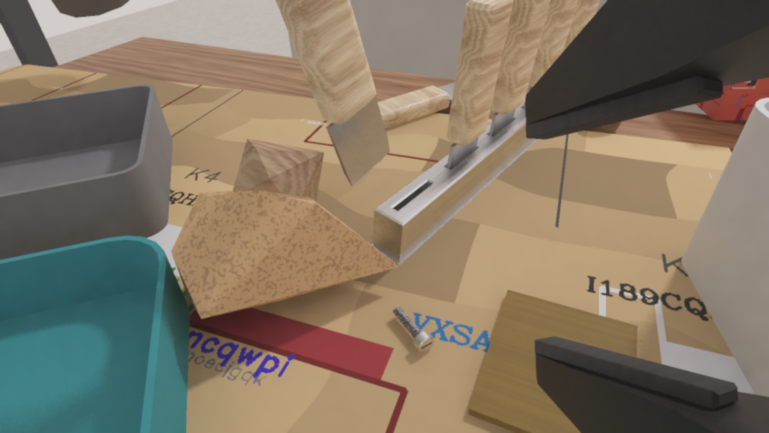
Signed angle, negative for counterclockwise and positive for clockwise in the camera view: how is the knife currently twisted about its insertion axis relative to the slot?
3°
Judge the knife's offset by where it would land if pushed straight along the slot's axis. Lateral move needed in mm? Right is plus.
20.2 mm
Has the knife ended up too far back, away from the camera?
No
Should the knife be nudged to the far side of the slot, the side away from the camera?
Yes
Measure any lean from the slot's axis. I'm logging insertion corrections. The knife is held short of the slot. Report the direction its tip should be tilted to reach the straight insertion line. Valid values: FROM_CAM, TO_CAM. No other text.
TO_CAM
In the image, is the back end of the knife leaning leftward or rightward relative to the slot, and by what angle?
Leftward, 16°
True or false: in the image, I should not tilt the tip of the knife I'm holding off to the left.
False
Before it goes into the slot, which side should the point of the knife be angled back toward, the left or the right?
It should be angled back toward the left.
